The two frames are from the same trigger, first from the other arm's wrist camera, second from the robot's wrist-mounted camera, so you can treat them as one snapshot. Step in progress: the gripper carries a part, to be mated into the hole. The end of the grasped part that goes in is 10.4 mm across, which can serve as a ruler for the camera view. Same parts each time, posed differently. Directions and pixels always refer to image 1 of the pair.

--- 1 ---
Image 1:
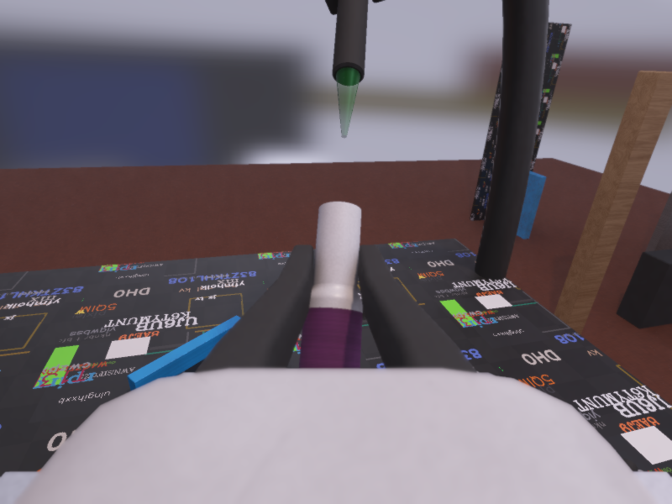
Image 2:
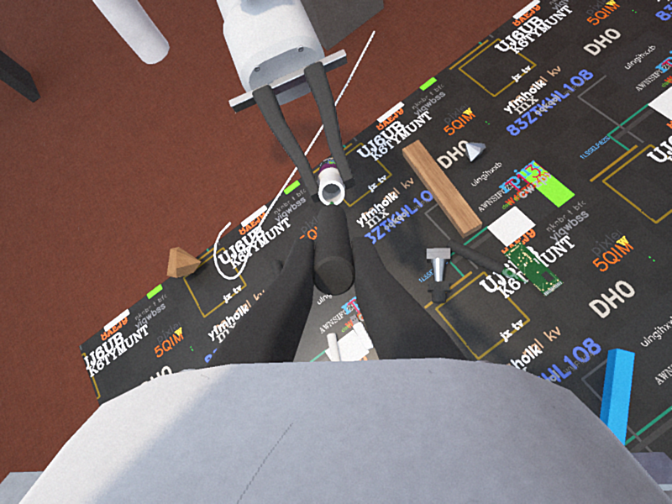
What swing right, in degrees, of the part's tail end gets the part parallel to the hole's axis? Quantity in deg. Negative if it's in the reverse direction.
0

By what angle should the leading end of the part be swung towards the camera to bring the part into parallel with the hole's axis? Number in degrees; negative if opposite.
0

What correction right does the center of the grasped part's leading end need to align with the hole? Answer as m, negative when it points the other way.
0.0004
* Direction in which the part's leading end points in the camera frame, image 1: [-0.06, 0.96, -0.28]

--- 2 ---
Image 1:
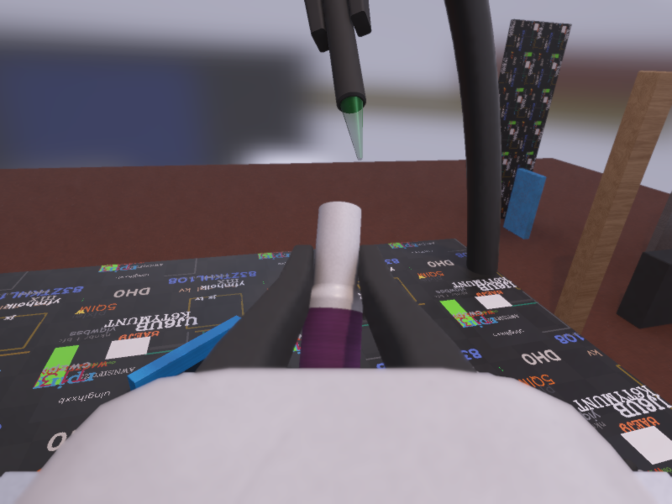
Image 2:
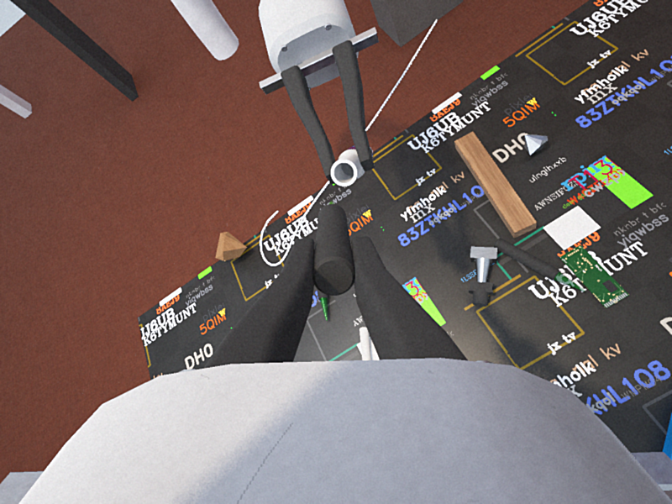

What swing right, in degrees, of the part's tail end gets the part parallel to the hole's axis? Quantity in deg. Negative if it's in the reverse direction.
10

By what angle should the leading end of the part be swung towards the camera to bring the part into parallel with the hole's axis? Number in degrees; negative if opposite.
-4

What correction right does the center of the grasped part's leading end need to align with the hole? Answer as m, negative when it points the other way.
-0.0068
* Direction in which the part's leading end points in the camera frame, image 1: [0.11, 0.93, -0.35]

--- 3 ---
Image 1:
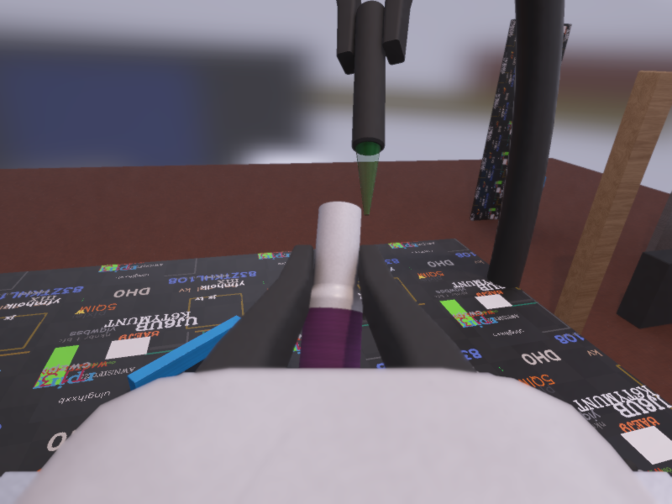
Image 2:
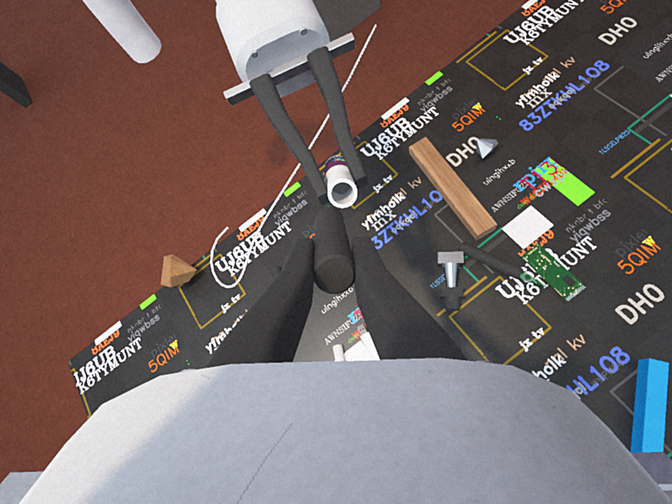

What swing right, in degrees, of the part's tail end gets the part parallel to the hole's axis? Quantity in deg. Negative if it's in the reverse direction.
1

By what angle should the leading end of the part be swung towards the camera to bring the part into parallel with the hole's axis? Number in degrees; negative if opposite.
1

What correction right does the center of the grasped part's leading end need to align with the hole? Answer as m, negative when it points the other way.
-0.0104
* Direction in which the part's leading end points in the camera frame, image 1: [-0.04, 0.96, -0.27]

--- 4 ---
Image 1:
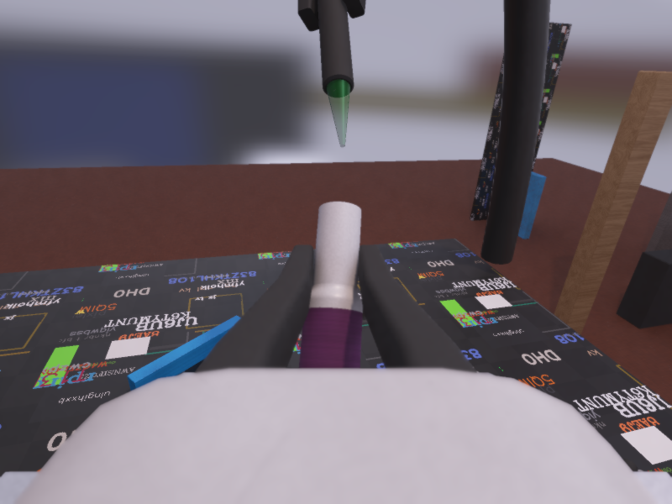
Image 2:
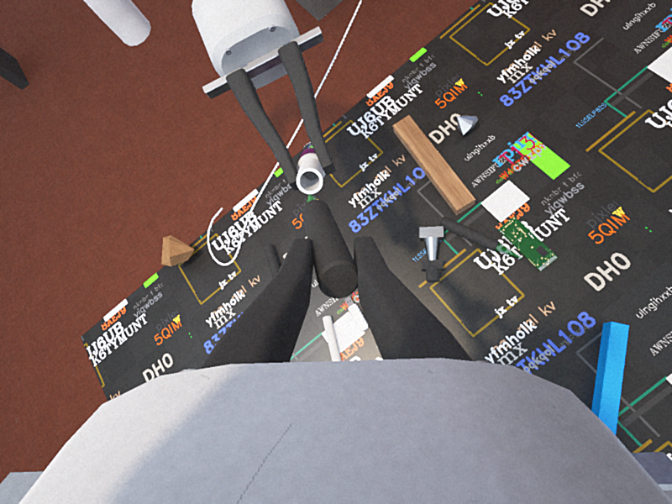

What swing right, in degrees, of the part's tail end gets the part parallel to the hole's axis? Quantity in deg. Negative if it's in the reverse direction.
7

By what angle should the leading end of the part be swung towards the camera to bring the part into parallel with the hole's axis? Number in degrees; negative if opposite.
-3

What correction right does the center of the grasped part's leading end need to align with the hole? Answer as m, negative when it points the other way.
0.0008
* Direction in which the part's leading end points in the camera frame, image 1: [0.06, 0.94, -0.33]

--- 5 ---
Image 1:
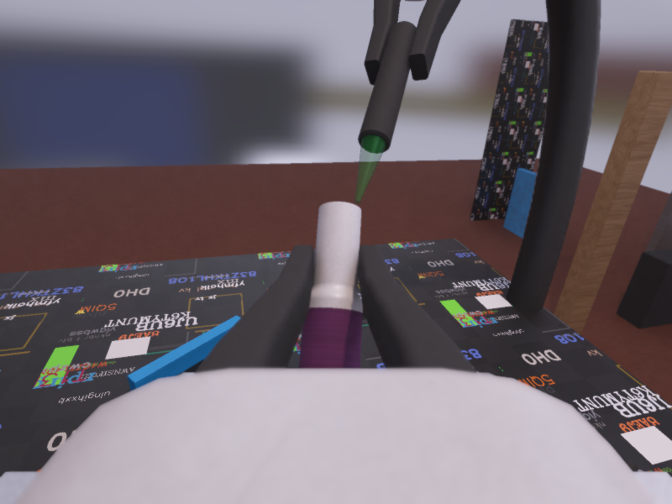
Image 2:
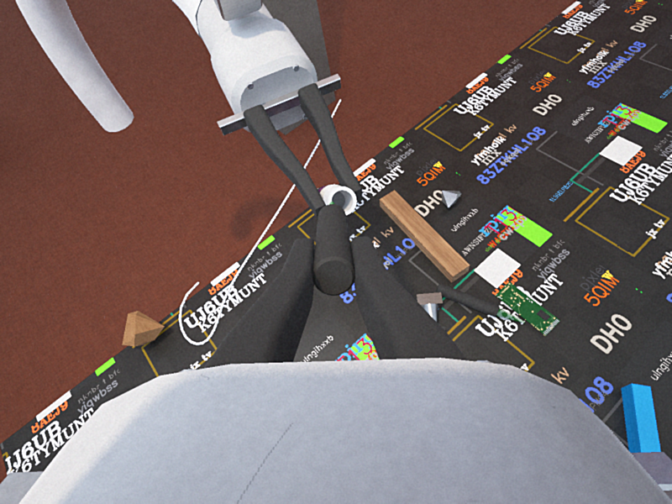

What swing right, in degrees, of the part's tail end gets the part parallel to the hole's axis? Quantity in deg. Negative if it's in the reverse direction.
-11

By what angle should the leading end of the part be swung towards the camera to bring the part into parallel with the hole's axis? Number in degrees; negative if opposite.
-9

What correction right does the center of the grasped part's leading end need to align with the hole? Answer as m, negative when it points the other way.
-0.0063
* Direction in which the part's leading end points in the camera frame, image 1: [-0.25, 0.87, -0.41]
